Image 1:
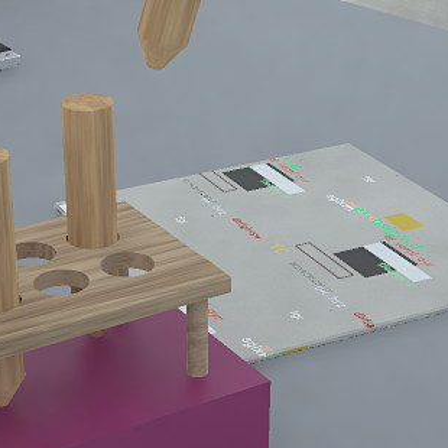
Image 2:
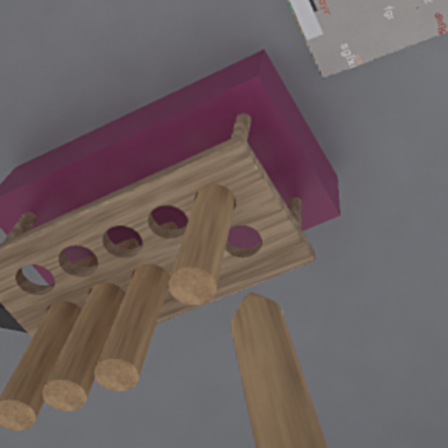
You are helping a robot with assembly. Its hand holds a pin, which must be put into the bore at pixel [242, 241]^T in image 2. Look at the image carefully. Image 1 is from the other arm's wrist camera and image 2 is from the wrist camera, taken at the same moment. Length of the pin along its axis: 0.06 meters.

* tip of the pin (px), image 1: [153, 67]
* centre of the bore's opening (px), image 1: [127, 264]
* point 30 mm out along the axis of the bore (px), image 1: [123, 140]
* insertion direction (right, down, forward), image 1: [0.01, 0.87, 0.50]
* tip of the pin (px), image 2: [250, 298]
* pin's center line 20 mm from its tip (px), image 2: [269, 368]
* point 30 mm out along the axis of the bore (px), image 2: [228, 320]
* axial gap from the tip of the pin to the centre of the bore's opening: 0.0403 m
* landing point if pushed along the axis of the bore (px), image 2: [265, 193]
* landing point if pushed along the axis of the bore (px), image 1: [156, 229]
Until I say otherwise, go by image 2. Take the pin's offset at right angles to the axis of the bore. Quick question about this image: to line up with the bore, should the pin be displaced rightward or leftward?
It should be displaced leftward.
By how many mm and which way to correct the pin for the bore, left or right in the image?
4.7 mm left
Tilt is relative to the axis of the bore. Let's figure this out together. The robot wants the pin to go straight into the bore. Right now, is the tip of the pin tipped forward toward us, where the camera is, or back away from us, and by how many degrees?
Back away from us, 7 degrees.
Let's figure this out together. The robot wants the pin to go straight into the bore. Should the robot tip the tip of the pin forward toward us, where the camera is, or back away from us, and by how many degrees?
Forward toward us, 7 degrees.
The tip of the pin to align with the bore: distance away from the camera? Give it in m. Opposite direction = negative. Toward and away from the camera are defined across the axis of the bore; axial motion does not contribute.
0.0189
